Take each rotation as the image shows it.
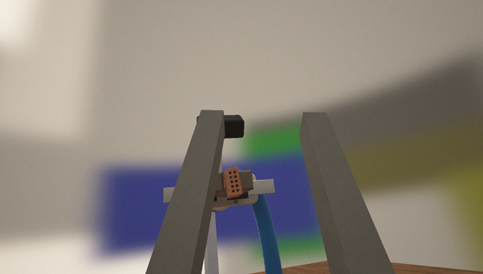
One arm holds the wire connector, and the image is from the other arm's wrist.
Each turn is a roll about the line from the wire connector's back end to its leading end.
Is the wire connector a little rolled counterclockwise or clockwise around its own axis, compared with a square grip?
counterclockwise
